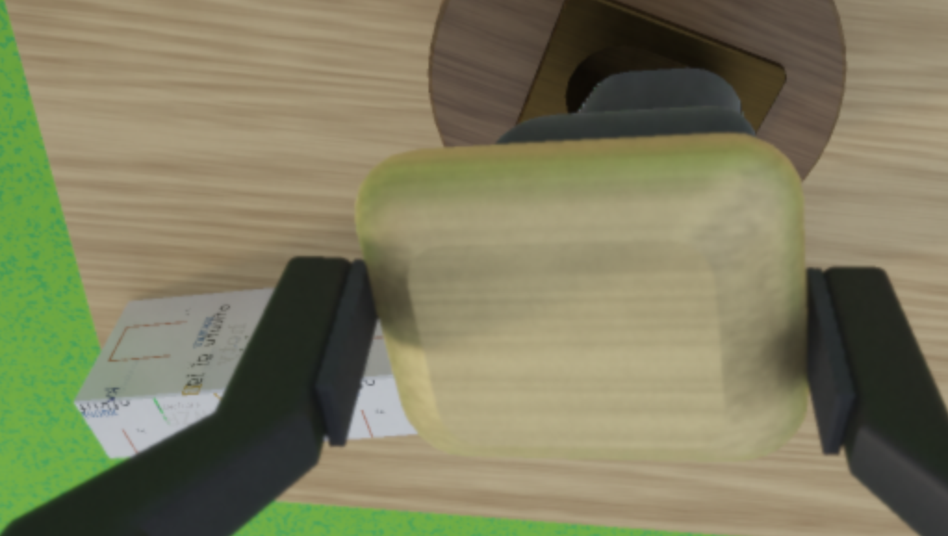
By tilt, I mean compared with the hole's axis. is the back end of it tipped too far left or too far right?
left

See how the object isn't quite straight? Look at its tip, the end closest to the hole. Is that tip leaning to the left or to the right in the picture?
Right

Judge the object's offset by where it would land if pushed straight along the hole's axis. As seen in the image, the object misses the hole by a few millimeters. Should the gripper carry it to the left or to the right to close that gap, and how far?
To the left, 3 mm

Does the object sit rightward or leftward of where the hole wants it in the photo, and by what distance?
Rightward, 3 mm

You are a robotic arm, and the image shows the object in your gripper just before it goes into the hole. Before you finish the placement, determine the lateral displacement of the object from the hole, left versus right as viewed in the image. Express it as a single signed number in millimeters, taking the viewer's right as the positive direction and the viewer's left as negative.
+3 mm

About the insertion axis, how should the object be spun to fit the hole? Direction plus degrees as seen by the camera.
CW 30°

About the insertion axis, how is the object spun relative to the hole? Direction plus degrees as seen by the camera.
CCW 30°

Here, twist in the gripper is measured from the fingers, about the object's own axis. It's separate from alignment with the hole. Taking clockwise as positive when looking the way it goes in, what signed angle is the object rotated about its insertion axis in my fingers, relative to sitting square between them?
-8°

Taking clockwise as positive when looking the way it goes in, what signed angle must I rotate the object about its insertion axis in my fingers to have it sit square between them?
8°

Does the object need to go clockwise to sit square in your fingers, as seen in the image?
Yes

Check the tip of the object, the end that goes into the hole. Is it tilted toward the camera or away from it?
Away from it
